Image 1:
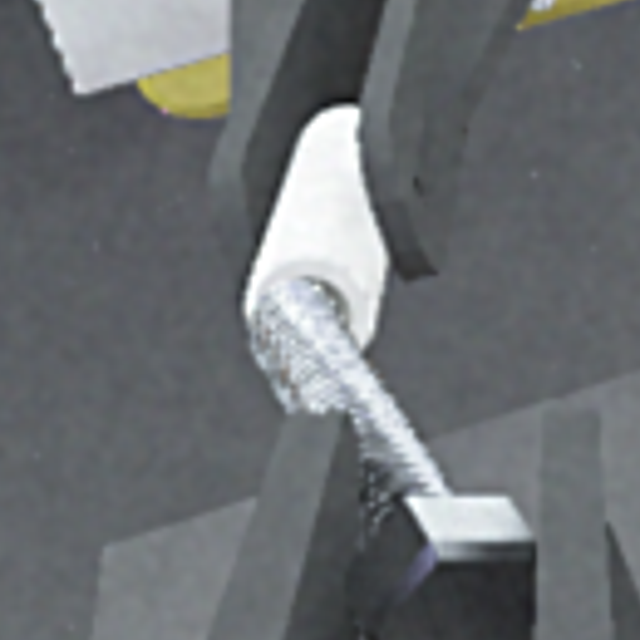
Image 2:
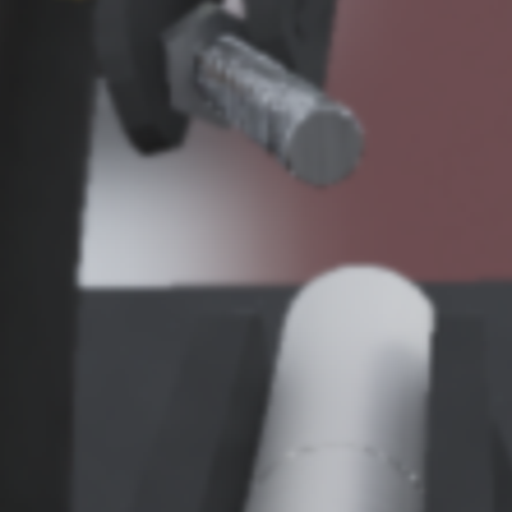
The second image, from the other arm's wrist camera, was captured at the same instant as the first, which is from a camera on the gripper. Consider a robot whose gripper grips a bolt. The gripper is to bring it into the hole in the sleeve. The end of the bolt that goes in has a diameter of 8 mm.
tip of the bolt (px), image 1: (290, 320)
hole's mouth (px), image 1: (310, 314)
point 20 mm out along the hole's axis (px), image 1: (282, 418)
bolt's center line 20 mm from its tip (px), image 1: (353, 430)
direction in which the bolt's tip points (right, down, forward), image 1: [-0.34, -0.30, 0.89]
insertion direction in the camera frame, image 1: [0.03, -0.33, 0.94]
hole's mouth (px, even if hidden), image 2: (361, 336)
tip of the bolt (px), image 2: (325, 146)
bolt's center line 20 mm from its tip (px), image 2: (270, 105)
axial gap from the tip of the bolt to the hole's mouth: 20.9 mm
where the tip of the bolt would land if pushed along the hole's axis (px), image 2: (306, 231)
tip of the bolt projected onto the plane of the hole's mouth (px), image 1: (319, 219)
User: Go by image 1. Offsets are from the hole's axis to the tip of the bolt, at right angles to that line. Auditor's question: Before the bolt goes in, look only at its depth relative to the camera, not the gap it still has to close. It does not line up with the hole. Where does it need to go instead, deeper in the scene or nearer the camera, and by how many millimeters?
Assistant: Deeper in the scene, 10.1 mm
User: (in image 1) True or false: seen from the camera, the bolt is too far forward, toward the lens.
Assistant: True
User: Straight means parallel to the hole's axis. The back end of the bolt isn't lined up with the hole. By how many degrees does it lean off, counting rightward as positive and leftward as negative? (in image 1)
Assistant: +20.5°
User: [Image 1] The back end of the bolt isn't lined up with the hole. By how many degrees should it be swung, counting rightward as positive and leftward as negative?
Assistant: -20.5°
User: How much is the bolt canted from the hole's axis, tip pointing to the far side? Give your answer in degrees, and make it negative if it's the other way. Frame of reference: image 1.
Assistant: 7.1
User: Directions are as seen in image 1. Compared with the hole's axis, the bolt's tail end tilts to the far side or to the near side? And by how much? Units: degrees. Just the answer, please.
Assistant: 7.1° to the near side
